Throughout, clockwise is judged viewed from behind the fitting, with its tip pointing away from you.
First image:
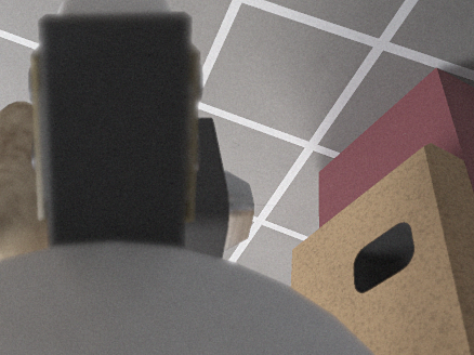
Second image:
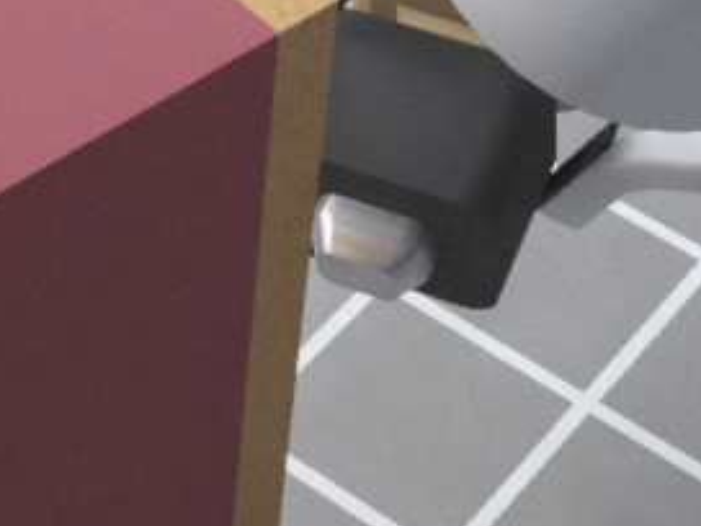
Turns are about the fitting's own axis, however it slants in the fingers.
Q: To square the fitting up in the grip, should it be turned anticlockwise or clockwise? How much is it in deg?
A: 25 degrees anticlockwise
